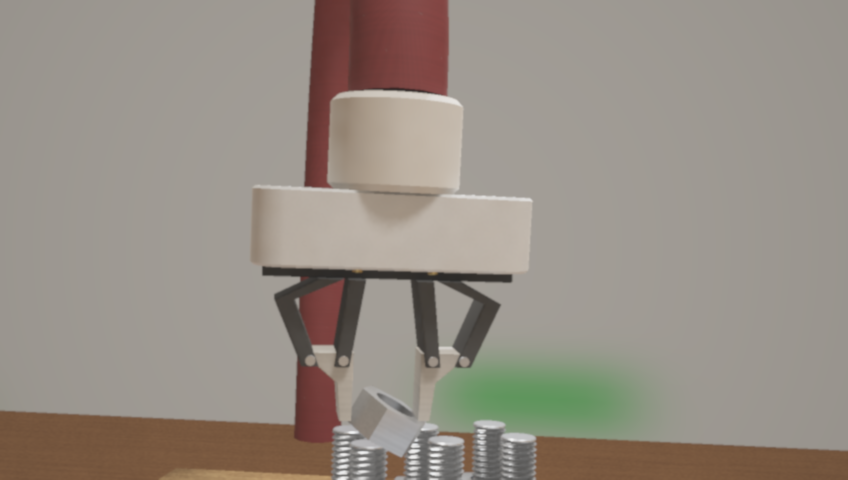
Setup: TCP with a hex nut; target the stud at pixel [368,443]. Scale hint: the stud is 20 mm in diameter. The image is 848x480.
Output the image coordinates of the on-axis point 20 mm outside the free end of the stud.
(370, 404)
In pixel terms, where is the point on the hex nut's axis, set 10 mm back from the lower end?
(387, 417)
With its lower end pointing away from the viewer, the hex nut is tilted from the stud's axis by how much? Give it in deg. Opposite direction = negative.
3
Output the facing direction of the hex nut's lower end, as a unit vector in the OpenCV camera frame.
[-0.52, 0.86, -0.01]
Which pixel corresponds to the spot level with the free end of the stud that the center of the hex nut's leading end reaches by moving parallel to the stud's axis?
(376, 457)
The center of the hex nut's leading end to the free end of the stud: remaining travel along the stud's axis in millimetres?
10.3 mm
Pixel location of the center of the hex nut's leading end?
(376, 435)
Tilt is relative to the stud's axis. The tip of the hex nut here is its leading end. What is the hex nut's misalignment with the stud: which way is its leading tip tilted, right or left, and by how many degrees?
Left, 29 degrees
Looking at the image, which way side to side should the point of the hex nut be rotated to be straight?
Right
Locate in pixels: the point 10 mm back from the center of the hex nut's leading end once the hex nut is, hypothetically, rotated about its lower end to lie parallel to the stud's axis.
(377, 414)
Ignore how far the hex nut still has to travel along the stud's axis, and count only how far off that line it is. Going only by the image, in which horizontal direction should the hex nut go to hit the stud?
Leftward
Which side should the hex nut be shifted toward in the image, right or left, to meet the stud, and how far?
Left, 3.9 mm
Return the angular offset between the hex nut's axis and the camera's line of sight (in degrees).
77
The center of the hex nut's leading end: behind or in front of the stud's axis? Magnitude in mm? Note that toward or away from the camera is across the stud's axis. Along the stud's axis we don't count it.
Unclear from this view: probably between 39.0 mm in front and 29.0 mm in front. I'd look again from closer, or from another side.
